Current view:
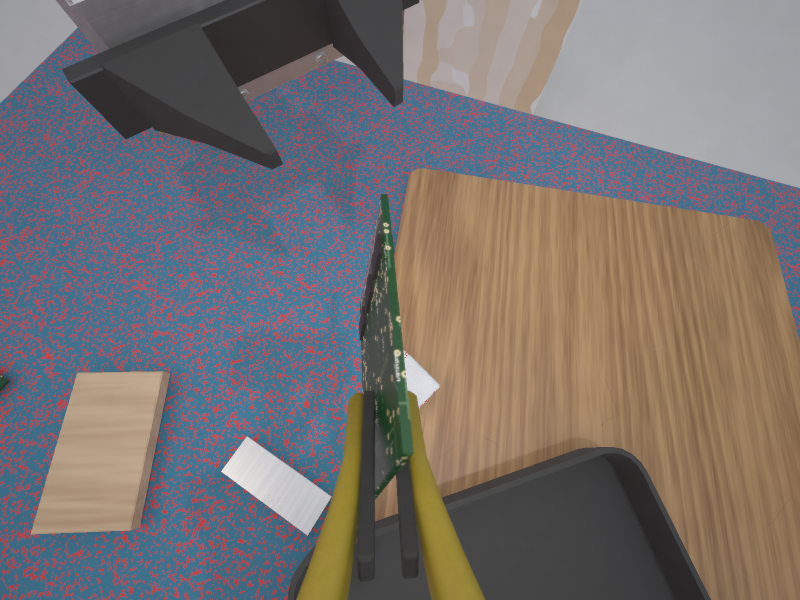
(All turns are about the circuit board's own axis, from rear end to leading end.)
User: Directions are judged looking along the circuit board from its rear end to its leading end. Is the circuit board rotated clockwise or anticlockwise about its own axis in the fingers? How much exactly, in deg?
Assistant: 9.7° clockwise
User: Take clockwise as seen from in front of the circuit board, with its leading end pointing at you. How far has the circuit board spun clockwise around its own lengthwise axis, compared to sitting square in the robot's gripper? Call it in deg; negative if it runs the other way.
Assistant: -9.7
